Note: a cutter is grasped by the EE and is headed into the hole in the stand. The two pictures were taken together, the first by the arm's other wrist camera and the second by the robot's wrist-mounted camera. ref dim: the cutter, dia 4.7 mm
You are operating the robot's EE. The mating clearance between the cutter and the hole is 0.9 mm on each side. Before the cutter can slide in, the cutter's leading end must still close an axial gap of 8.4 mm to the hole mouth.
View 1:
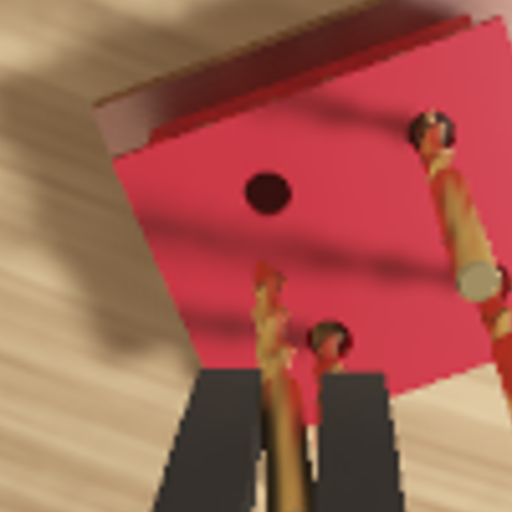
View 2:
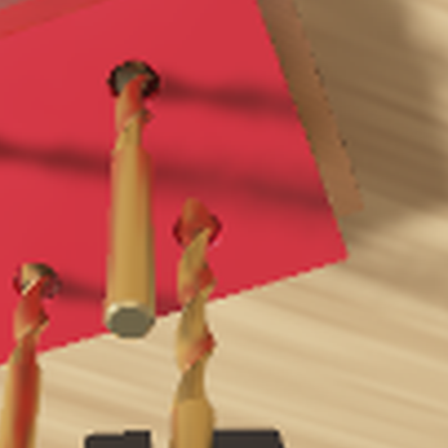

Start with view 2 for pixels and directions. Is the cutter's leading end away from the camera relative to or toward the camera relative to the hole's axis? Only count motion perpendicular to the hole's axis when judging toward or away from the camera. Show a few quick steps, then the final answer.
View 2: leading end at (198, 210), hole at (197, 231)
View 1: leading end at (269, 273), hole at (266, 194)
Let g be the gap along the axis, d the offset away from view 2's camera, and s the offset to the right in view 2
s ≈ 0.3 mm
In view 2 it looks -2.7 mm out along the axis: 0.53 g + 0.85 d = -2.7
In view 1 it looks 10.7 mm out along the axis: 0.34 g - 0.93 d + 0.13 s = 10.7
Solving: g = 8.4 mm, d = -8.4 mm
=> Toward

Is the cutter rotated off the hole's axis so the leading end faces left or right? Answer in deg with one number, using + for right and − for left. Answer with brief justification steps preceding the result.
Leading end at (198, 210)
30 mm back along its center line: (195, 362)
If it were straight, that would be at (208, 353)
The difference has a component of 13.8 px left
At about 9.22 px/mm, that's 13.8 / 9.22 = 1.5 mm
Its tail end leans asin(1.5 / 30) = 3° that way, so its leading end points right
=> +3

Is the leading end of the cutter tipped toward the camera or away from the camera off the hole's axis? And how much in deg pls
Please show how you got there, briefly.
If it were straight, the cutter would be seen about 31° from end-on
It's seen about 34° from end-on
Its tail end leans 34 - 31 = 3° away from the camera, so its leading end points toward the camera
=> Toward, 3 degrees
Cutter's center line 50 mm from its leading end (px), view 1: (285, 440)
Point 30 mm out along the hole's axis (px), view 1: (262, 278)
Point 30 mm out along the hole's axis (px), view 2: (206, 366)
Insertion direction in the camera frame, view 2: [0.02, -0.52, 0.86]
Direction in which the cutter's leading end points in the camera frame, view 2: [0.07, -0.55, 0.83]
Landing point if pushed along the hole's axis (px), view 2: (196, 178)
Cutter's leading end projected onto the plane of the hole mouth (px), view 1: (270, 250)

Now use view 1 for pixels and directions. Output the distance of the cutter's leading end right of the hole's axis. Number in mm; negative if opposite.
+0.8
